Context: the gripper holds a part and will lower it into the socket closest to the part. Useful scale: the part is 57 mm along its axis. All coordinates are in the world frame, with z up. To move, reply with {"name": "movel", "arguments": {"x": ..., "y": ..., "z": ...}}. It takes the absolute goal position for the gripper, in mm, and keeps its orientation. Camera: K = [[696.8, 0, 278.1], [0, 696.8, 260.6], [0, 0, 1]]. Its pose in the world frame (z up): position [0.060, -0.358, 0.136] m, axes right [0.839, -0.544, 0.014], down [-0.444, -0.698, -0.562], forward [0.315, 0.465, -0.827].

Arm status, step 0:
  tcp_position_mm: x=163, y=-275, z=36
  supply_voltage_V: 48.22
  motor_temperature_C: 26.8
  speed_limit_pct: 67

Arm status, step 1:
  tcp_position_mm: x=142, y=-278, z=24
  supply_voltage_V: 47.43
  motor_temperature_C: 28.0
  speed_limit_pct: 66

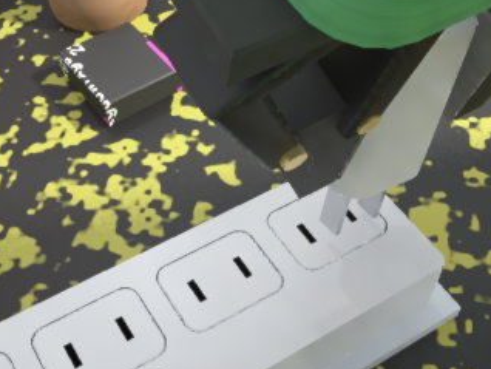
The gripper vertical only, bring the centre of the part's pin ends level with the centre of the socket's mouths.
{"name": "movel", "arguments": {"x": 142, "y": -278, "z": 20}}
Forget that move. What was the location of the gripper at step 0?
x=163, y=-275, z=36
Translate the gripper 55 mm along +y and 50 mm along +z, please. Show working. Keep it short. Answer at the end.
Now at x=142, y=-278, z=24
Move by x=0, y=55, z=50
x: 142 + 0 = 142
y: -278 + 55 = -223
z: 24 + 50 = 74
Final answer: {"name": "movel", "arguments": {"x": 142, "y": -223, "z": 74}}
